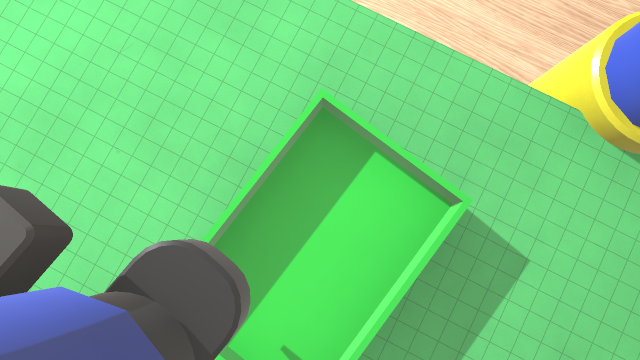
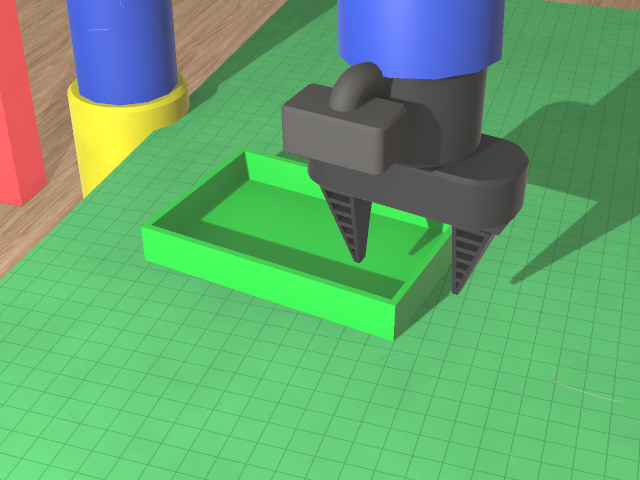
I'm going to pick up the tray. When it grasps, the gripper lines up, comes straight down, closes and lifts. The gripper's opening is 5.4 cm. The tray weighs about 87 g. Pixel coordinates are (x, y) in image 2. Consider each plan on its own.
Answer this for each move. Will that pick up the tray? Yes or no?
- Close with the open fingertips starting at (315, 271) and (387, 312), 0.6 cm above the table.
No
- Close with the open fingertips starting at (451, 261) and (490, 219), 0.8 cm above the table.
No
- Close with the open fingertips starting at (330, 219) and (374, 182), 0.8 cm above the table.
Yes
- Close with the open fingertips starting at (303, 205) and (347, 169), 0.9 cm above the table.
Yes
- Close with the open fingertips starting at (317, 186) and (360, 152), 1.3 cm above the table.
Yes
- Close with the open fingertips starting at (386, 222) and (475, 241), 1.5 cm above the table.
Yes
